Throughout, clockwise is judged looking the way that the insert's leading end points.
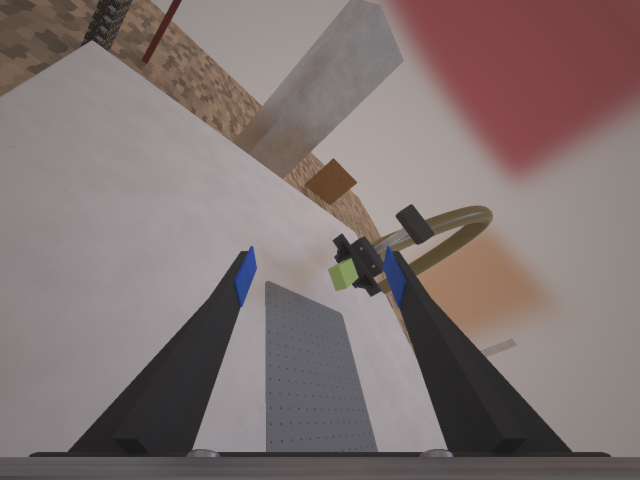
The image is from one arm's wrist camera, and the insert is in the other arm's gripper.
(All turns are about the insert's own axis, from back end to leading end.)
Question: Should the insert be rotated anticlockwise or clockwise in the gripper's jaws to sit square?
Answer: Clockwise
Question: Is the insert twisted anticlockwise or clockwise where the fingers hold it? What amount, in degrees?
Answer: Anticlockwise, 15°
